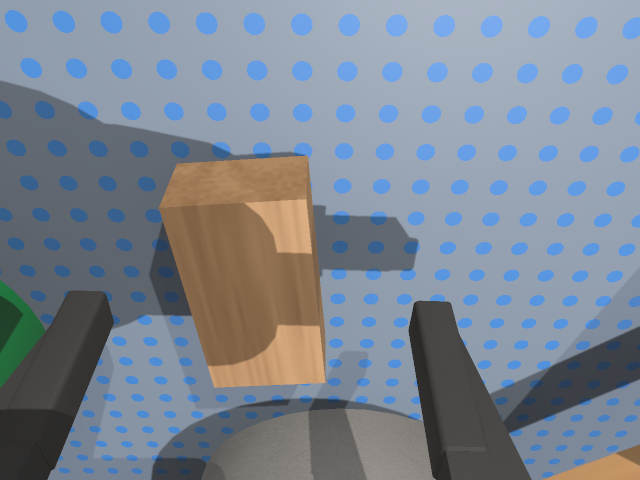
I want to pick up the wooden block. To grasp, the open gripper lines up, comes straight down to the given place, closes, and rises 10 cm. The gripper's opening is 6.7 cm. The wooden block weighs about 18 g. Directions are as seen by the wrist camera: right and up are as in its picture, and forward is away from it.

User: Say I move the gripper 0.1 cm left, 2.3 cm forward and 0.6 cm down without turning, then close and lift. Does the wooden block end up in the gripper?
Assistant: Yes

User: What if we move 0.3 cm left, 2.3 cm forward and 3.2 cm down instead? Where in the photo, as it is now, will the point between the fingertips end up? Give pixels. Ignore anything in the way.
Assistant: [258, 419]
